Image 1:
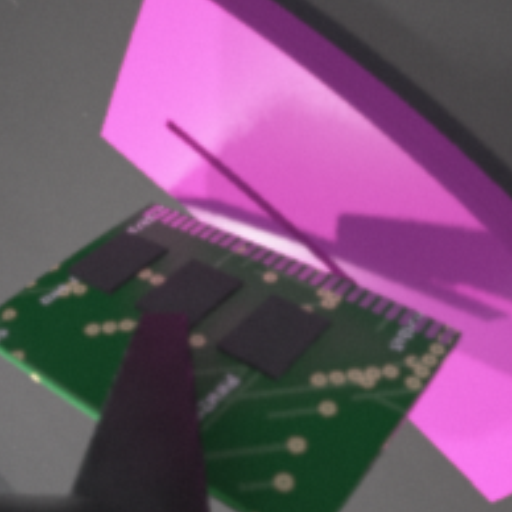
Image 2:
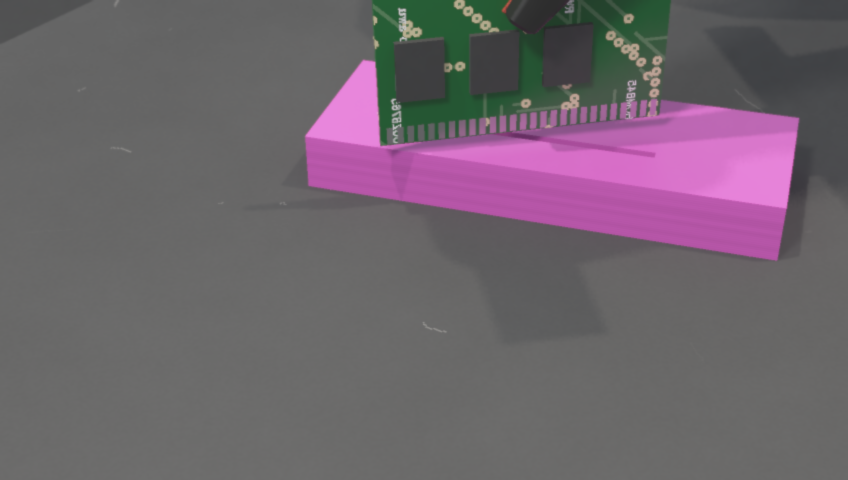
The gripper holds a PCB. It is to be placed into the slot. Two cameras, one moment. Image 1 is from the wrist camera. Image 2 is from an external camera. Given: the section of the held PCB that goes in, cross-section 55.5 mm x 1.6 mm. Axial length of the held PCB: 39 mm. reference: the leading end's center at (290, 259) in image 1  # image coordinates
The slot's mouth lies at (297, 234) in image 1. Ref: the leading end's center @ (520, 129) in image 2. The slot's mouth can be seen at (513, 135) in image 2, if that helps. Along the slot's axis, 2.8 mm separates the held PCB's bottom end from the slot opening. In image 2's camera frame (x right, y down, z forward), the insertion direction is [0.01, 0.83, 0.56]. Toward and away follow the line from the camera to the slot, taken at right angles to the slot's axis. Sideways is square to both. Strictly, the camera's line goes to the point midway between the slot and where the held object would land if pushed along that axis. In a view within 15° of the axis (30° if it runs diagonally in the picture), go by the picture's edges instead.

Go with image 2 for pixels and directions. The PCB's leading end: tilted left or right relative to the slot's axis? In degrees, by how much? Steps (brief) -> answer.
Leading end at (520, 129)
20 mm back along its center line: (523, 37)
If it were straight, that would be at (524, 35)
The difference has a component of 1.1 px left
At about 5.4 px/mm, that's 1.1 / 5.4 = 0.2 mm
Its tail end leans asin(0.2 / 20) = 1° that way, so its leading end points right
=> 1° right
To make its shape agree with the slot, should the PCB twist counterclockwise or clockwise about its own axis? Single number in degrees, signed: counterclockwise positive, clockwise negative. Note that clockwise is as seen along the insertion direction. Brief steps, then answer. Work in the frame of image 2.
Across its leading end, its midline runs from (383, 144) to (654, 114)
Matched to the slot, that would run from (389, 110) to (659, 148)
So it's rolled about 27° counterclockwise
=> -27
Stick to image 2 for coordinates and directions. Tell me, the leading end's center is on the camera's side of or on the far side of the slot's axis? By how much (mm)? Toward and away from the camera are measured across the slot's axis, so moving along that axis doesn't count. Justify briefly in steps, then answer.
Image 2: leading end at (520, 129), slot at (513, 135)
Image 1: leading end at (290, 259), slot at (297, 234)
Let g be the gap along the axis, d the offset away from image 2's camera, and s the offset to the right in image 2
s ≈ 1.3 mm
In image 2 it looks 1.2 mm out along the axis: 0.87 g + 0.5 d = 1.2
In image 1 it looks 3.2 mm out along the axis: 0.67 g - 0.68 d - 0.31 s = 3.2
Solving: g = 2.8 mm, d = -2.5 mm
=> 2.5 mm to the camera's side
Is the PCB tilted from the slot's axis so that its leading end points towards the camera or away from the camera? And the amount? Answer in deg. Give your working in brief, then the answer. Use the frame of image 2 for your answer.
If it were straight, the PCB would be seen about 60° from end-on
It's seen about 58° from end-on
Its tail end leans 60 - 58 = 2° towards the camera, so its leading end points away from the camera
=> 2° away
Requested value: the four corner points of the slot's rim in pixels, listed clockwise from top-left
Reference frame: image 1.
(169, 118), (435, 358), (427, 364), (166, 127)
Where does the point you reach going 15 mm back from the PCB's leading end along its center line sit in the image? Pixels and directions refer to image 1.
(228, 312)
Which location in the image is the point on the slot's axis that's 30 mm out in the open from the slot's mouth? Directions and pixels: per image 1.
(165, 341)
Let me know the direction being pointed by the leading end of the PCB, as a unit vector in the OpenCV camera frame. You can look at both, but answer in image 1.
[0.61, -0.61, 0.51]
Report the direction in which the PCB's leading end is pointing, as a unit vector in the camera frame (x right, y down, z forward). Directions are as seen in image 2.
[0.02, 0.80, 0.60]
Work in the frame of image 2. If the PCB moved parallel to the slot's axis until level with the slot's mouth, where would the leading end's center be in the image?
(520, 141)
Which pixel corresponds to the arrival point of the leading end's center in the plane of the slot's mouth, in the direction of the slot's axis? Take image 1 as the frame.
(300, 251)
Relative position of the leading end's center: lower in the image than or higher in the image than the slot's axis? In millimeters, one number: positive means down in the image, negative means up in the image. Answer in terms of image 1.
2.2
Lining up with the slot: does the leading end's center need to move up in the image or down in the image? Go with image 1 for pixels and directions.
Up
